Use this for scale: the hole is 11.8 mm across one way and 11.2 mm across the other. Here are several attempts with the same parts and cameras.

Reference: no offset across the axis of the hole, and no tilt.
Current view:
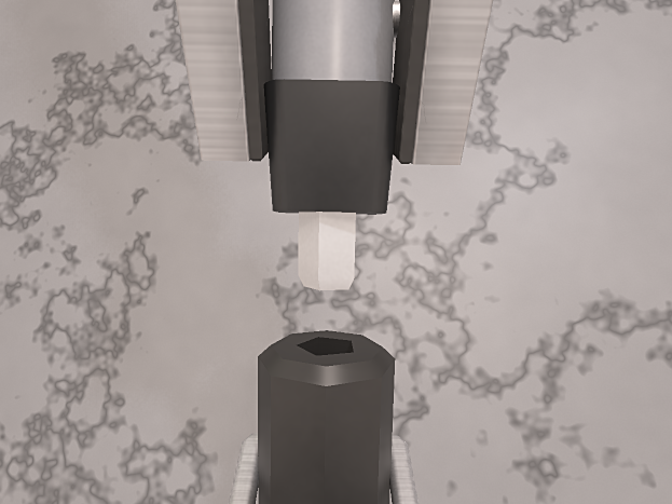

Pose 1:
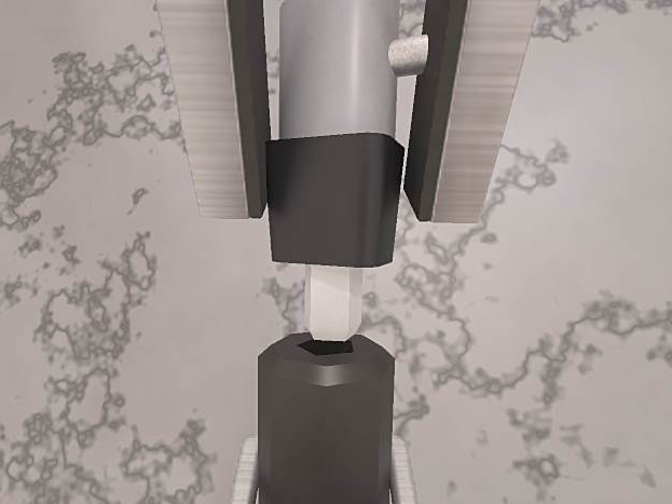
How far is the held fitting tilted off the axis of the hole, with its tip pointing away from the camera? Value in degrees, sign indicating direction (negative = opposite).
0.0
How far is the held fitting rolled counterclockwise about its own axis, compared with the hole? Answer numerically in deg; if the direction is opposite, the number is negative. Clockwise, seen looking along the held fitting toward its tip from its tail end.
-24.0
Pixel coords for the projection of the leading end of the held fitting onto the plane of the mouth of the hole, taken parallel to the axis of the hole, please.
(331, 348)
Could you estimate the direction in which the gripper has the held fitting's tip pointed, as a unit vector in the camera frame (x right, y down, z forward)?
[-0.02, 0.99, 0.11]
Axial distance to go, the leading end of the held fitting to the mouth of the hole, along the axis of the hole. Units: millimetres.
3 mm

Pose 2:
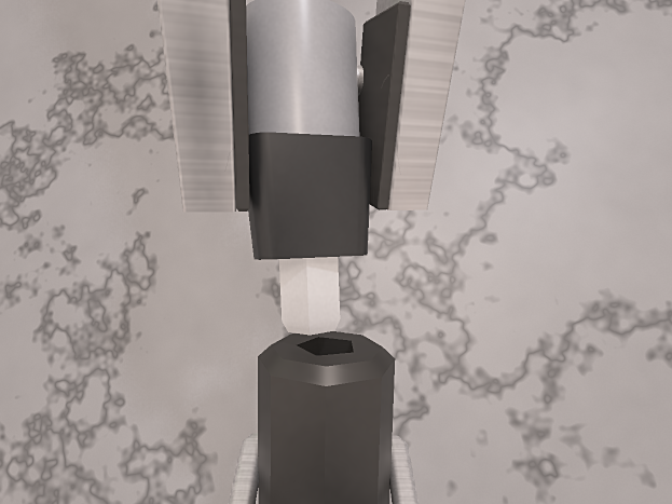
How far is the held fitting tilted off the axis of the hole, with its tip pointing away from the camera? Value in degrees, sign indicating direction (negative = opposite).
-4.1
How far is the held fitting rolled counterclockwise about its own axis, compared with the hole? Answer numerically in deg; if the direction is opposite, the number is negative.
+16.0
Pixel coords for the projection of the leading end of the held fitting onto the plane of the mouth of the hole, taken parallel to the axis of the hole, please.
(311, 345)
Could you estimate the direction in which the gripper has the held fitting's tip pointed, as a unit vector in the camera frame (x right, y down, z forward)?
[0.04, 1.00, 0.03]
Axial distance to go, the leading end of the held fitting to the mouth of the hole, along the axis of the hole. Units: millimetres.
3 mm

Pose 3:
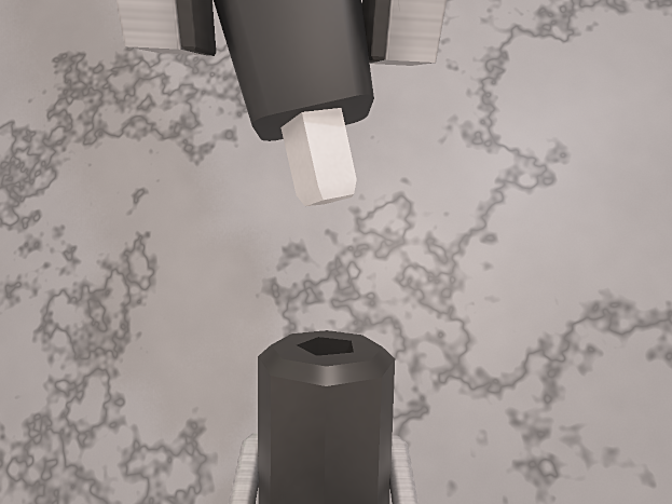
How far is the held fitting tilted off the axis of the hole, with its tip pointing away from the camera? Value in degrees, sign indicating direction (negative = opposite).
-1.6
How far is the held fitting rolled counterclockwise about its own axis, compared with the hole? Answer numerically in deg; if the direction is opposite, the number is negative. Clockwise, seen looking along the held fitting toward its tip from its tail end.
+0.9
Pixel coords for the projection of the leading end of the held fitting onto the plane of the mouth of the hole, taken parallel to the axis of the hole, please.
(328, 353)
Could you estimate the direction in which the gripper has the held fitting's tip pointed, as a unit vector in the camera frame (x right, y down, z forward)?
[0.22, 0.97, 0.08]
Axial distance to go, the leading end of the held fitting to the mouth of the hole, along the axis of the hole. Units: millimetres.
28 mm

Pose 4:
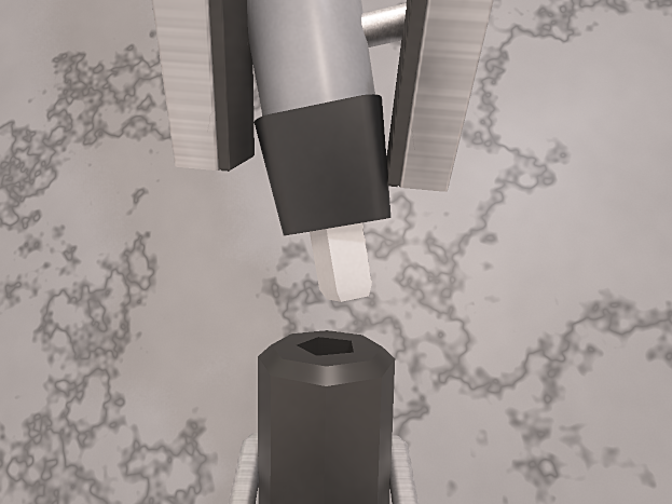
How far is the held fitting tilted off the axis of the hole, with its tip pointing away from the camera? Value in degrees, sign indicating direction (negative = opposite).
+0.5
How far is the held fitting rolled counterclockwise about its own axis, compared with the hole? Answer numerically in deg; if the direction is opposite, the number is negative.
-5.7
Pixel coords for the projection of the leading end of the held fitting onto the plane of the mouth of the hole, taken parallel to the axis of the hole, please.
(348, 341)
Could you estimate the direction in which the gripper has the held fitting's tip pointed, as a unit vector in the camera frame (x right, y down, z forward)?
[0.17, 0.98, 0.11]
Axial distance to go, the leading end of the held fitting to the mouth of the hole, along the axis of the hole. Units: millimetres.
10 mm

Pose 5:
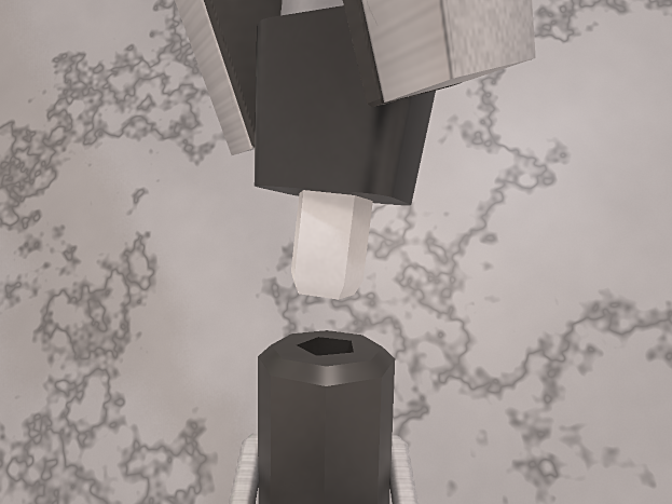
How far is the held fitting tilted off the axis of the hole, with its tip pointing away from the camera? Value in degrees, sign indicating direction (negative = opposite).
-0.1
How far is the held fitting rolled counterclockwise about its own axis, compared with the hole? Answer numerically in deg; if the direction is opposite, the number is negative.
-26.7
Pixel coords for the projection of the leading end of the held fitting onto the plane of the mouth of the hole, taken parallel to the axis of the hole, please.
(321, 381)
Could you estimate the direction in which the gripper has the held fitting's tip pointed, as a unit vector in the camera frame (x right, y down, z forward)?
[-0.11, 0.99, 0.10]
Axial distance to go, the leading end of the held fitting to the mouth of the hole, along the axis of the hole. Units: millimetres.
14 mm

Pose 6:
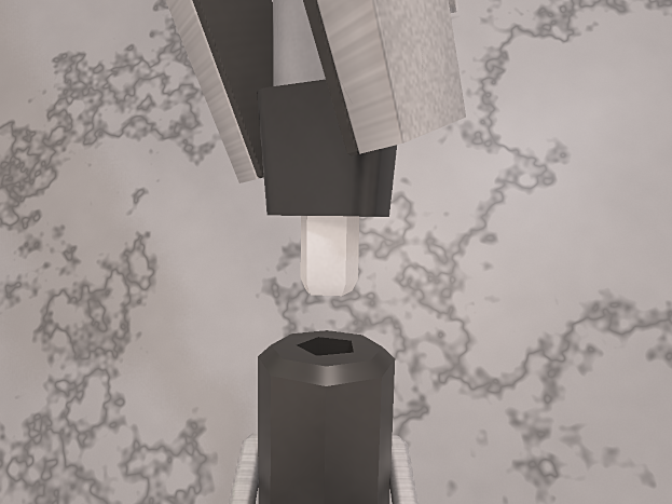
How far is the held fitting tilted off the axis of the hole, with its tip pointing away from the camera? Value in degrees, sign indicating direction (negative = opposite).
+0.6
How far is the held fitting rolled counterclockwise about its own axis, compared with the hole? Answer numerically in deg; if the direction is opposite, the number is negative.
-22.9
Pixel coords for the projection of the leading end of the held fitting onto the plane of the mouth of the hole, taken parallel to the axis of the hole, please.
(327, 348)
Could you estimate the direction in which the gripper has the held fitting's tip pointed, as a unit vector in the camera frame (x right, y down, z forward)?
[-0.02, 0.99, 0.12]
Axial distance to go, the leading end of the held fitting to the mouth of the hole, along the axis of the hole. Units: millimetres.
11 mm

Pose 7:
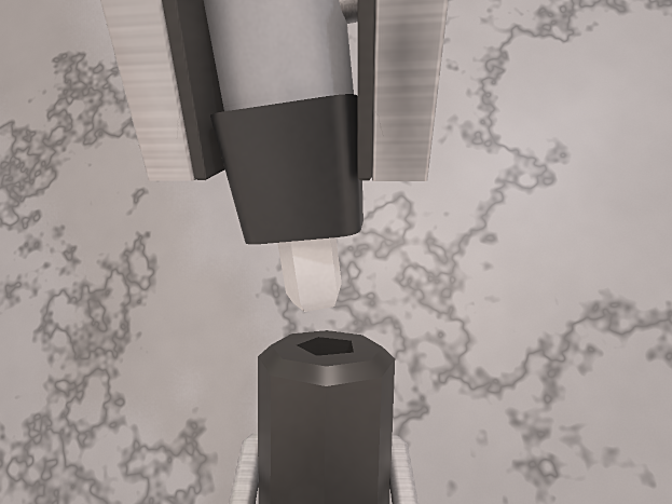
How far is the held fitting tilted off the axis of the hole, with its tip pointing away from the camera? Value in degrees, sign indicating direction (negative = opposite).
+11.0
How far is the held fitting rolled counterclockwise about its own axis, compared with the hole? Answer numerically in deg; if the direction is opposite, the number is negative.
-8.4
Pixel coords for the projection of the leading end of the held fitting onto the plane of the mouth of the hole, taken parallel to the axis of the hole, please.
(316, 345)
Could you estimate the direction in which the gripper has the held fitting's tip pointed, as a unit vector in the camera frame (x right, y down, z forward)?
[0.12, 0.95, 0.29]
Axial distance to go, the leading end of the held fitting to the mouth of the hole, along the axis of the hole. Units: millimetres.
9 mm
